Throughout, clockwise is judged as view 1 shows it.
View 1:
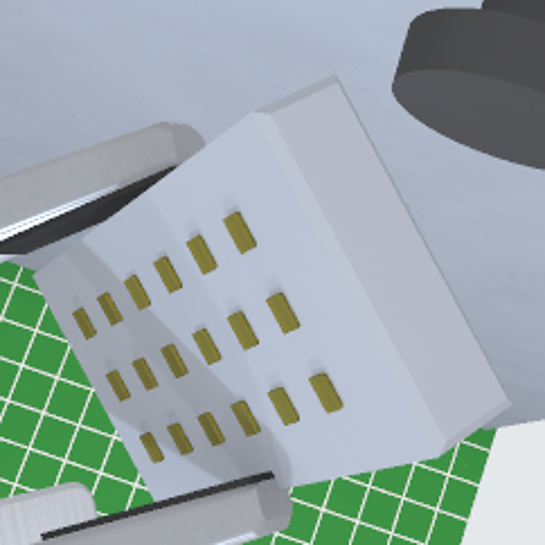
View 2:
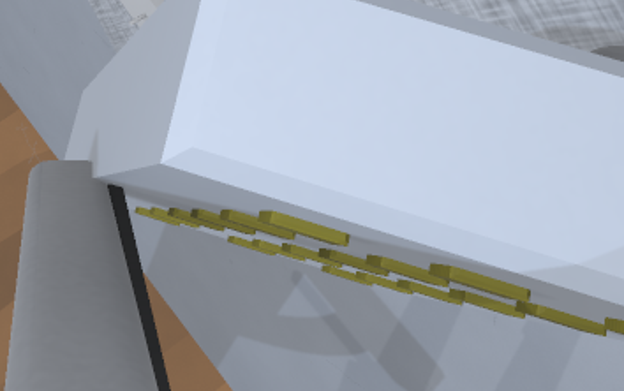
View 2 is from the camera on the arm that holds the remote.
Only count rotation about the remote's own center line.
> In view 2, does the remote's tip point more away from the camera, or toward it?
Away
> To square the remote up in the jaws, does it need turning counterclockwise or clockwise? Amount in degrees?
Clockwise, 17°
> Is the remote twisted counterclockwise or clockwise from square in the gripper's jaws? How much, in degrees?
Counterclockwise, 17°
